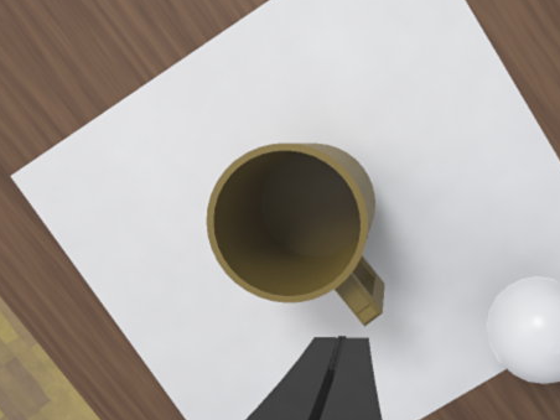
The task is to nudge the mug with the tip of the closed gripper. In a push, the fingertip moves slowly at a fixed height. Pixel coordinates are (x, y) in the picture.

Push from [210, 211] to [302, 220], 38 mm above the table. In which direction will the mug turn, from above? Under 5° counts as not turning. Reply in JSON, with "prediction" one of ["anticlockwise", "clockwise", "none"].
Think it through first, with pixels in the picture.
In the picture, it goes mostly right.
The center of mass is at [312, 218].
The push's line passes through the center of mass.
Pushing right, through the center of mass, slides it with almost no turn.
Answer: {"prediction": "none"}
